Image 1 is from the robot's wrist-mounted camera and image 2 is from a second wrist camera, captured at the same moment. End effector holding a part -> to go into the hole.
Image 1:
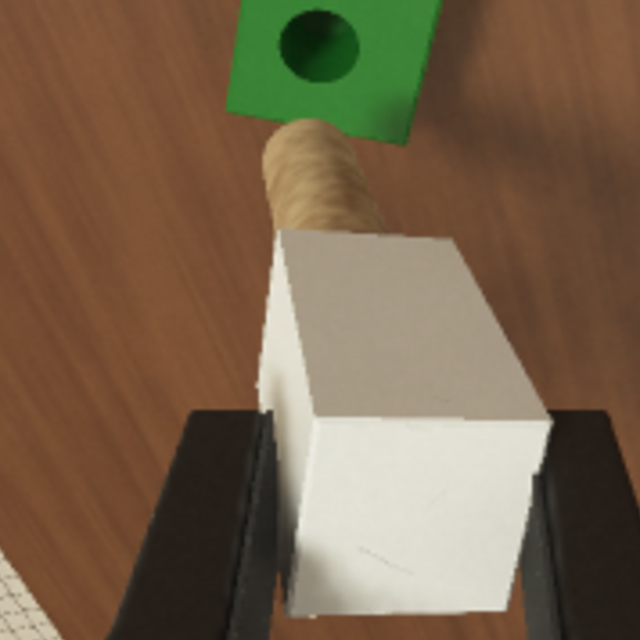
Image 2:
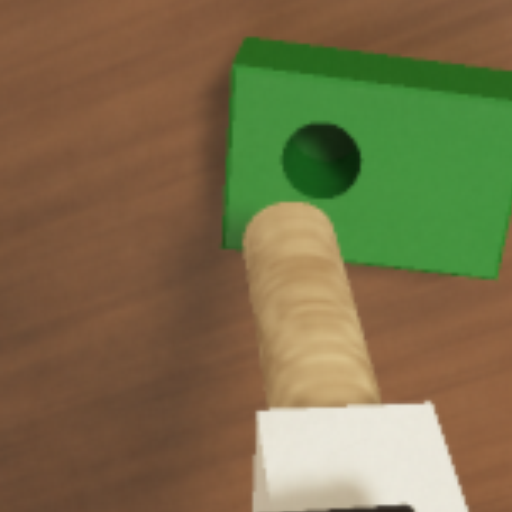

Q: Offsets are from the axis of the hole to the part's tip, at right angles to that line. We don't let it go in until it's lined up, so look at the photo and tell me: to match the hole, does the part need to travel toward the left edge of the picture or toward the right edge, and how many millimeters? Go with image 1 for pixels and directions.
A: Toward the left edge, 1.8 mm
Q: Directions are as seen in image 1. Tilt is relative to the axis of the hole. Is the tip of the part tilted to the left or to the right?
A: The tip is tilted to the left.
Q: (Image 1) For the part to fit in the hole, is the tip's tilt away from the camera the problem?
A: Yes
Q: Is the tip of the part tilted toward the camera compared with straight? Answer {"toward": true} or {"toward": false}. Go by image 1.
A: {"toward": false}
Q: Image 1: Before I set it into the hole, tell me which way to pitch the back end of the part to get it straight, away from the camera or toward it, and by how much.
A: Away from the camera by 11°
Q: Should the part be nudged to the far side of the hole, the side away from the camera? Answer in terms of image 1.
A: No
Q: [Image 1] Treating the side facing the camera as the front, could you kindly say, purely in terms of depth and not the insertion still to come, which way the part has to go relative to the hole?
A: Toward the front
